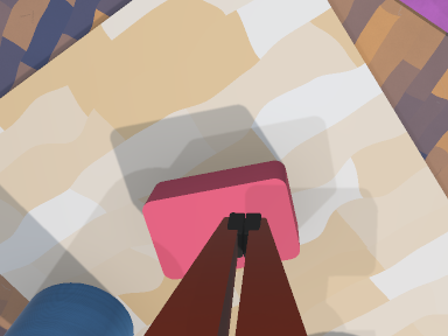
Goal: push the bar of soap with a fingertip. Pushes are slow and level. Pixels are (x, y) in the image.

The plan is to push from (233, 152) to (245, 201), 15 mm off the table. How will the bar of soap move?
It slides, and turns clockwise by about 20° (seen from above).
